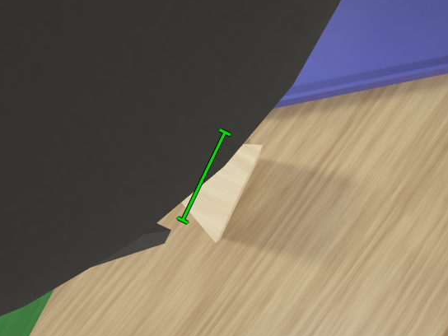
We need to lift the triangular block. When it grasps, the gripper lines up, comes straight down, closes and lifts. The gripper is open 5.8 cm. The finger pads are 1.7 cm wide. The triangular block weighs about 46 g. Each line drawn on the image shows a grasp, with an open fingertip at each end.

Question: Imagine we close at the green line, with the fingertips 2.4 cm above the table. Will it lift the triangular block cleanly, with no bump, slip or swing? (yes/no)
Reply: yes
